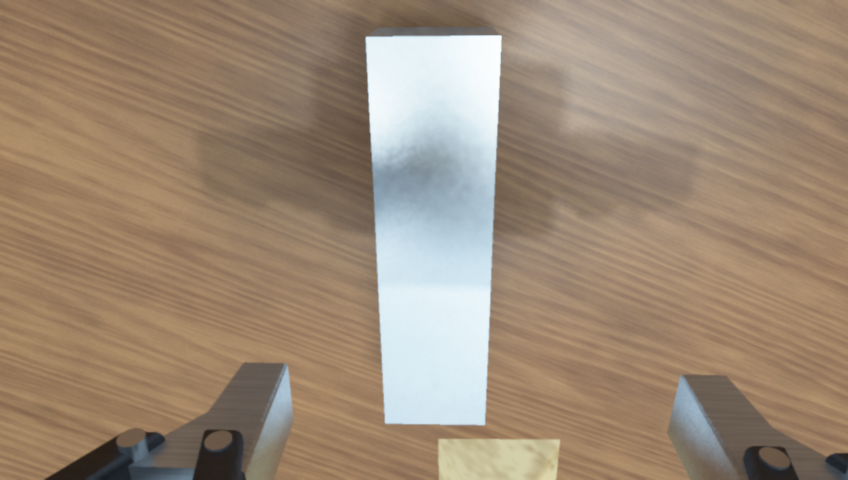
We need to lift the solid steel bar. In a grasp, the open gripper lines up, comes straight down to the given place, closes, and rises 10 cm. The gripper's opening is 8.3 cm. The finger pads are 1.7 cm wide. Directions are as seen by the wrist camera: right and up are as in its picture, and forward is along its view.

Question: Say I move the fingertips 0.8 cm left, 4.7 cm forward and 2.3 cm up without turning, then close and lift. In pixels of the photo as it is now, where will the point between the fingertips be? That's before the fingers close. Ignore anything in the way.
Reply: (437, 277)

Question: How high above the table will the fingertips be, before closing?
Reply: 3.6 cm

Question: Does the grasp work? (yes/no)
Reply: no
